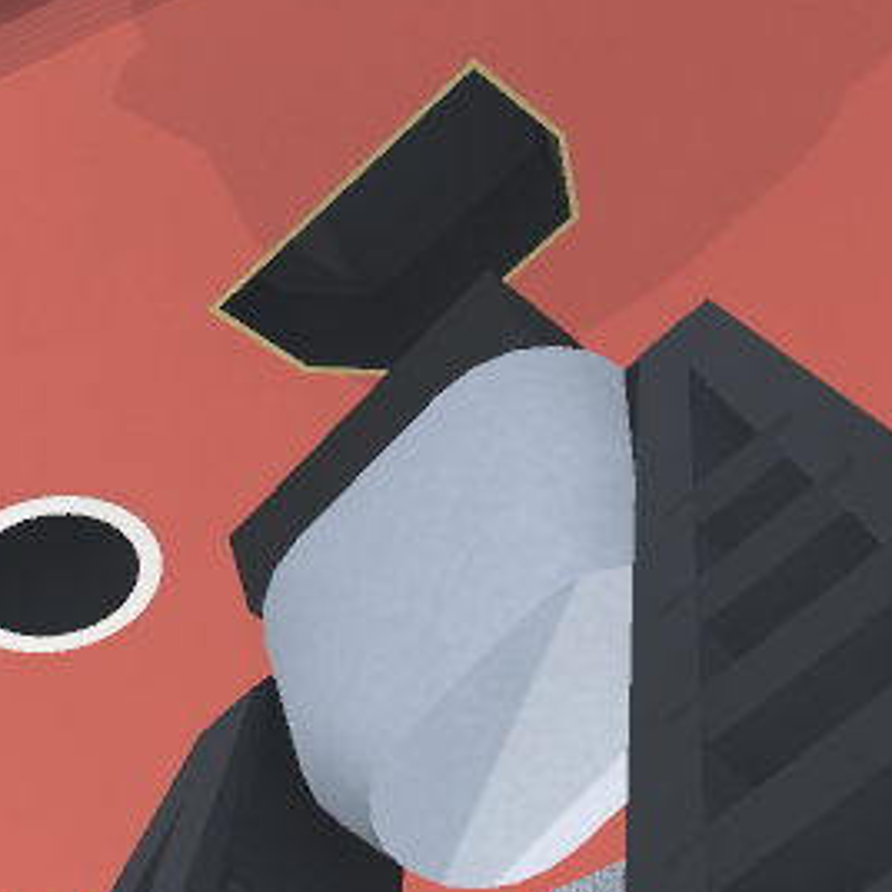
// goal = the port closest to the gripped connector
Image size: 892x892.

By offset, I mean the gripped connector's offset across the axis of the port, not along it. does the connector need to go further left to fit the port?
no

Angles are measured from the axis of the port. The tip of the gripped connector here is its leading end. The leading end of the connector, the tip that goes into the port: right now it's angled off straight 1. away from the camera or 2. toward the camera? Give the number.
1

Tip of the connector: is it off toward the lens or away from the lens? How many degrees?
Away from the lens, 10°

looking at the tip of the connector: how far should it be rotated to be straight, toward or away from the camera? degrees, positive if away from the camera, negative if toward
-10°

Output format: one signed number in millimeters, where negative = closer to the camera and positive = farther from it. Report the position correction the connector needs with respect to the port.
-2.3
